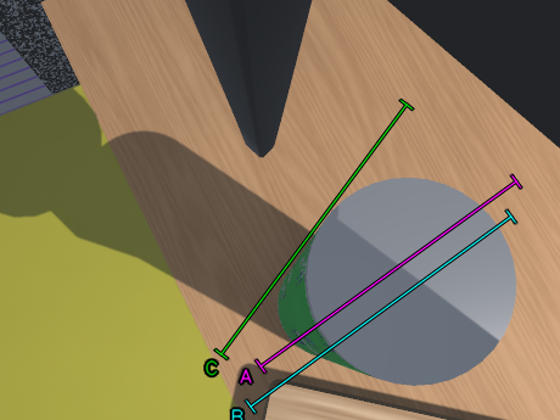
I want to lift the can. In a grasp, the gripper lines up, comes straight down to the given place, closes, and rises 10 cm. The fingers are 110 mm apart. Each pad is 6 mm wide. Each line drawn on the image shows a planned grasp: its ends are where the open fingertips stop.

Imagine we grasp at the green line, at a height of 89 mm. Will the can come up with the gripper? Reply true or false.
false
